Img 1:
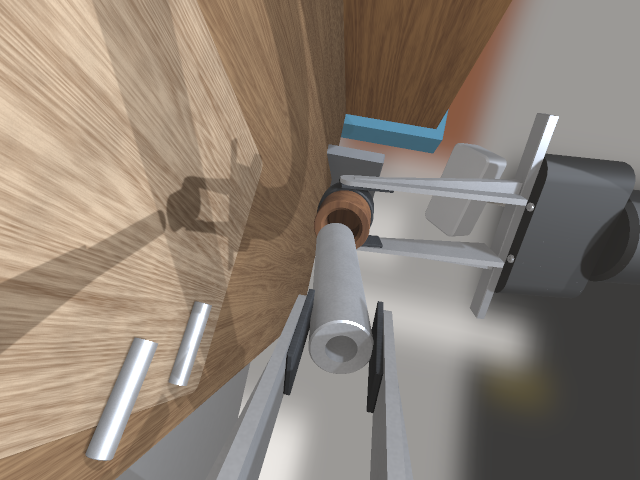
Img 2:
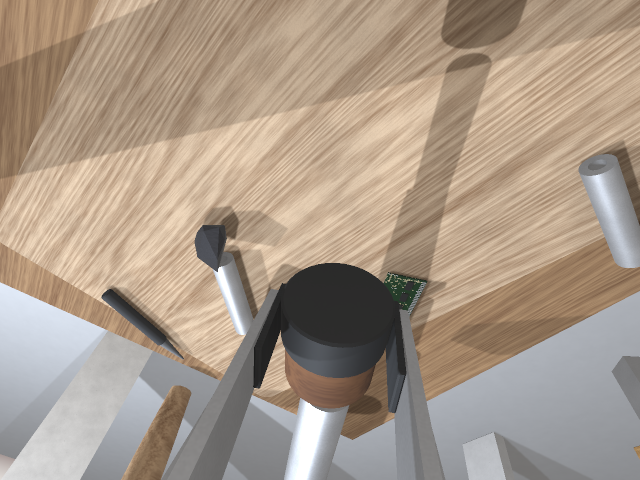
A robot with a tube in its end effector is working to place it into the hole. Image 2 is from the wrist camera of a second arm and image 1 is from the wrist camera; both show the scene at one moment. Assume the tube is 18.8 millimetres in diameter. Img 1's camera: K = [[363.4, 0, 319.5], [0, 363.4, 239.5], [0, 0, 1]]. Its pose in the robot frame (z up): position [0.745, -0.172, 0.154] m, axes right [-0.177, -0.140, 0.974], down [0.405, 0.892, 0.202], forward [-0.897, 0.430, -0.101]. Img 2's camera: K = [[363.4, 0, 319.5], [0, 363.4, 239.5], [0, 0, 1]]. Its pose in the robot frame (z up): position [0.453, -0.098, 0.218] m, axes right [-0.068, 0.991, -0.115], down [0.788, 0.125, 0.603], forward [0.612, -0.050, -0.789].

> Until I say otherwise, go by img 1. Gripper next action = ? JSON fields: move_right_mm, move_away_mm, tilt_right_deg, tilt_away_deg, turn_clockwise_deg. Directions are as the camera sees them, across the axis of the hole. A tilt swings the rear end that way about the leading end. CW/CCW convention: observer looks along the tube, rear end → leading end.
{"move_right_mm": 1.1, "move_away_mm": -0.9, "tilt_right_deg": -7, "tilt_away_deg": 5, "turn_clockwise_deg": 0}
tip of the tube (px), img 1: (335, 240)
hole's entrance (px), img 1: (341, 227)
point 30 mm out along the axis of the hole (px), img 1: (334, 251)
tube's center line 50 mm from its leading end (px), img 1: (338, 289)
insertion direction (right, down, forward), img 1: [0.16, -0.41, 0.90]
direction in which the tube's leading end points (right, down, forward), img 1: [0.02, -0.36, 0.93]
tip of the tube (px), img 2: (327, 389)
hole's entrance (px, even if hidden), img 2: (328, 366)
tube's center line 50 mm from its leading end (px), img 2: (308, 463)
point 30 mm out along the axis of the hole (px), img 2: (322, 411)
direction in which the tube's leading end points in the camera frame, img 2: [0.16, -0.86, -0.49]
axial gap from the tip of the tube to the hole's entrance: 16 mm
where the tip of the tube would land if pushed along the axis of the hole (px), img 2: (331, 364)
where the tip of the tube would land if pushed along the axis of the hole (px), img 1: (338, 228)

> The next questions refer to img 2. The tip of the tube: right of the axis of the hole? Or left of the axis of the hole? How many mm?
right, 1 mm
